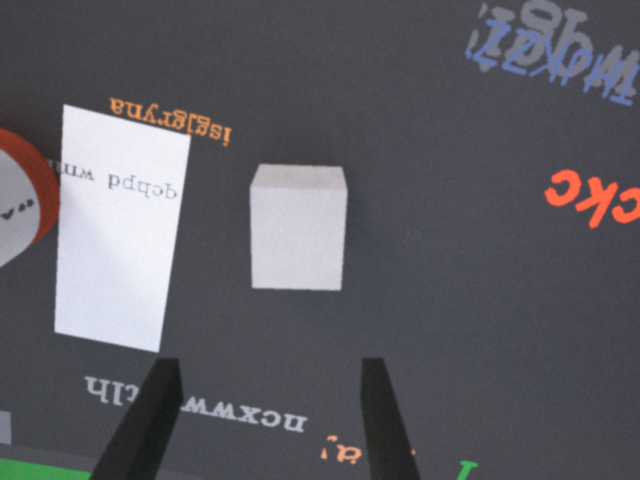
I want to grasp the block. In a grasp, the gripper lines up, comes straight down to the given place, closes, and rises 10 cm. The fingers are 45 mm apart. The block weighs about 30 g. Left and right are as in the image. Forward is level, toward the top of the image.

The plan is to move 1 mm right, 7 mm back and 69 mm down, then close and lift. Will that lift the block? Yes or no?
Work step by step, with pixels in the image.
Open fingertips: (231, 274) and (345, 274)
Their height above the table: 9 mm
Way in: clear.
The fingers overlap it by 21 mm from their tips.
They only catch its edge, so the first finger pushes it aside.
Answer: No

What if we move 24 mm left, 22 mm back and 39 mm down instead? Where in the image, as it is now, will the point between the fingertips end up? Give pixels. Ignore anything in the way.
(212, 355)

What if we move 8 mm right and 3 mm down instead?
(304, 370)
